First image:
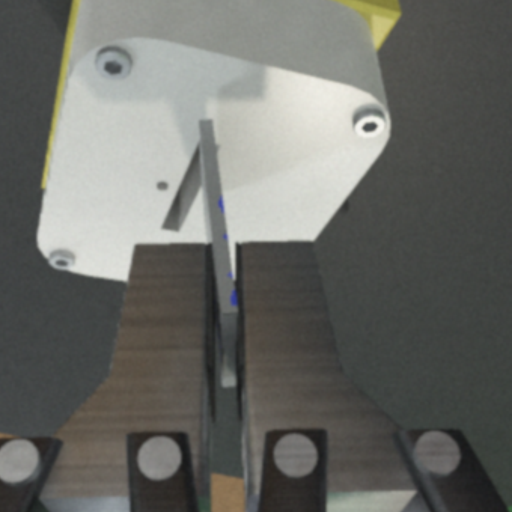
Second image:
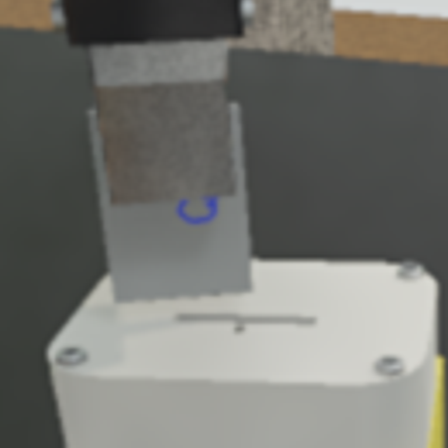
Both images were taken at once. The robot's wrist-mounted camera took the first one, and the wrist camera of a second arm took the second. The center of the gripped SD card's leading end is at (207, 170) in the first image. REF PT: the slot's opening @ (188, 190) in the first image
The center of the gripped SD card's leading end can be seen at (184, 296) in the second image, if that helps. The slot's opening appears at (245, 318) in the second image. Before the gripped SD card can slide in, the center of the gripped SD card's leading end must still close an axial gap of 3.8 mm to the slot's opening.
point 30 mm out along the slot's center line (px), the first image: (185, 346)
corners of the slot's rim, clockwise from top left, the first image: (199, 140), (221, 145), (179, 232), (160, 229)
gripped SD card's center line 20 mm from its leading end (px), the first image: (220, 277)
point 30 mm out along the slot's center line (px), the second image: (228, 150)
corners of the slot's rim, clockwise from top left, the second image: (176, 312), (318, 316), (315, 325), (171, 321)
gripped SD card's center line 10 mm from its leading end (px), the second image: (178, 241)
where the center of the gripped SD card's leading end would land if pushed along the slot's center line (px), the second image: (186, 316)
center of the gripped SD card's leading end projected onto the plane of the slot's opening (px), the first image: (207, 152)

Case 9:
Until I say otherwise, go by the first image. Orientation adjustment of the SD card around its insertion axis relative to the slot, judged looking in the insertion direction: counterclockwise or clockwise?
clockwise

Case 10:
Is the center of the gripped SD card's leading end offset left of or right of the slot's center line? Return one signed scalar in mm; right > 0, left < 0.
3.2

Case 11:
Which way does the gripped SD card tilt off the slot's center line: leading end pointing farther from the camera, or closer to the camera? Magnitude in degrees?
1.2° closer

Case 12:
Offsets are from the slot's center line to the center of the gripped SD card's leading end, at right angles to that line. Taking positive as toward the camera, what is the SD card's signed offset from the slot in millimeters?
+10.1 mm

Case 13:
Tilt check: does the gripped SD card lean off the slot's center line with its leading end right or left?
left

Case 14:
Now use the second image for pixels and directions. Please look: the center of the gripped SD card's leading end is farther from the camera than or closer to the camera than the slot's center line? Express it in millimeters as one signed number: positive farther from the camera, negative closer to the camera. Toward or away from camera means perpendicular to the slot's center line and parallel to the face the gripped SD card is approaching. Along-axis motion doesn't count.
3.1

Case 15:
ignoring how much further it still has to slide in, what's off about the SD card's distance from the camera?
it's too far
